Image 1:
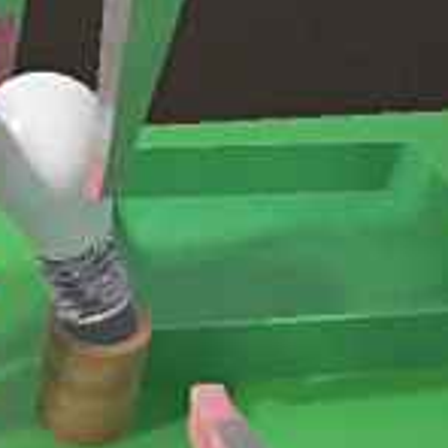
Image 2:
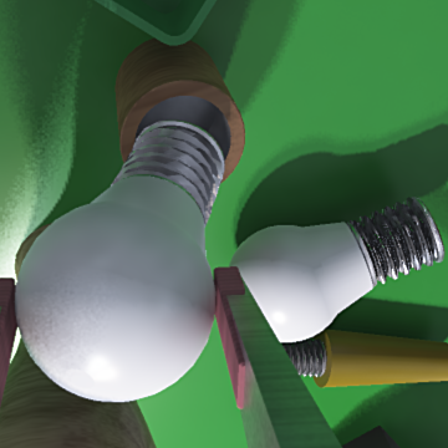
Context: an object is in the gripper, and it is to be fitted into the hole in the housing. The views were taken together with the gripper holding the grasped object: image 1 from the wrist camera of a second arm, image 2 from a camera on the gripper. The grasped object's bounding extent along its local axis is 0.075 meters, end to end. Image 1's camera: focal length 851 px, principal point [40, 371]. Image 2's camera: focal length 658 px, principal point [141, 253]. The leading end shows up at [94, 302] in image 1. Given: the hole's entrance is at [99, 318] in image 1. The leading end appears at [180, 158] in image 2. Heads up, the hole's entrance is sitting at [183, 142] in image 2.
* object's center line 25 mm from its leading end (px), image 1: [72, 236]
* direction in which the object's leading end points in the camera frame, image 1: [0.31, 0.77, 0.56]
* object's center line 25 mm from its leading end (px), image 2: [153, 216]
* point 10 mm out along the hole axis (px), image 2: [187, 157]
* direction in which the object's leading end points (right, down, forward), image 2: [0.30, -0.67, 0.68]
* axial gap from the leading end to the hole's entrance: 6.6 mm
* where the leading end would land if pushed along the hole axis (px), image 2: [177, 148]
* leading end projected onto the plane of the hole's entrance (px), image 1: [92, 317]
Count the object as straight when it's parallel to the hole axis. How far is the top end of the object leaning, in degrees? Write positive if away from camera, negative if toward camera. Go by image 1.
+5.0°
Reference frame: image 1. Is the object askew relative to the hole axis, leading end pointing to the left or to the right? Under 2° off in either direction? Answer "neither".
right
